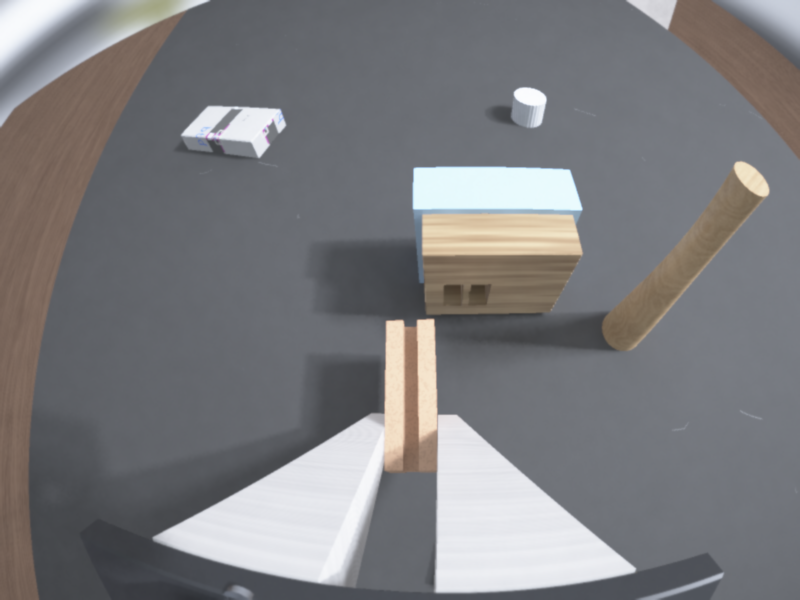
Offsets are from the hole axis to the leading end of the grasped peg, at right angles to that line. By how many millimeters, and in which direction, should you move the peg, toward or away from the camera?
9.5 mm away from the camera

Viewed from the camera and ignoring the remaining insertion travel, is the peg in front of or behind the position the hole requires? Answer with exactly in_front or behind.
in_front

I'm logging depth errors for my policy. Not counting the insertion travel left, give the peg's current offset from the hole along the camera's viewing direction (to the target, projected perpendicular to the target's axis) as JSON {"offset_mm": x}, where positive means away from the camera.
{"offset_mm": -9.5}

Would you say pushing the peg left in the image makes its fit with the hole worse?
Yes

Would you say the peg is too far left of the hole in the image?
Yes

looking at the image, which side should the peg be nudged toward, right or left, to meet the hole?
right
